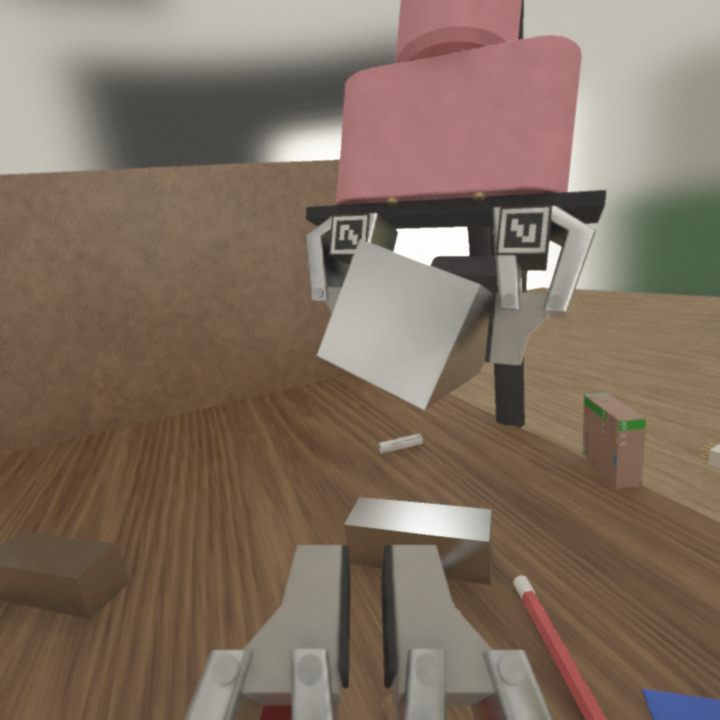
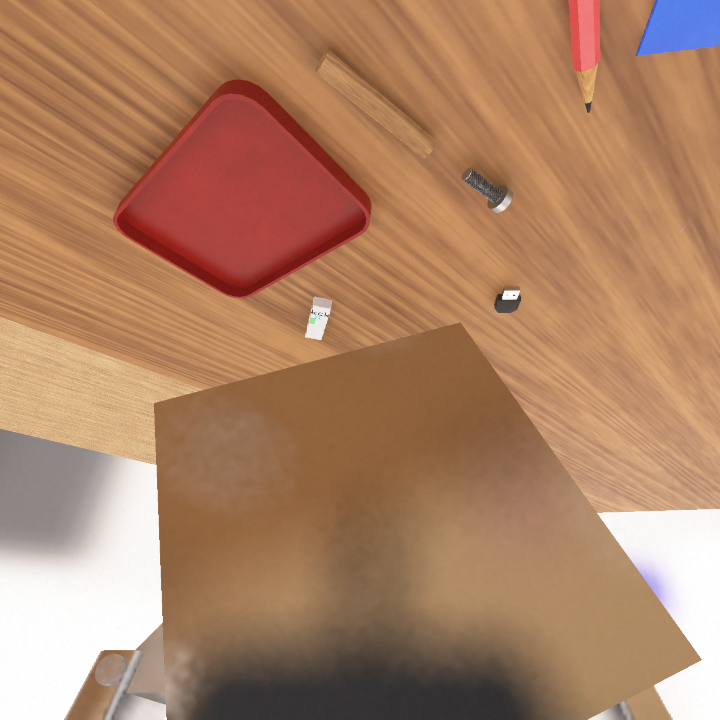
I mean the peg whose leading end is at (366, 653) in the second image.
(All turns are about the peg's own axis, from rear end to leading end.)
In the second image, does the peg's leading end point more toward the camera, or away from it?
away
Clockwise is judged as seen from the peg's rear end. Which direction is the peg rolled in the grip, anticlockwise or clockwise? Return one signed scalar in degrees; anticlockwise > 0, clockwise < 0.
19
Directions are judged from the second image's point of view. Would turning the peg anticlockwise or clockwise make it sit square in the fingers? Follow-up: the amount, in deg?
19° clockwise
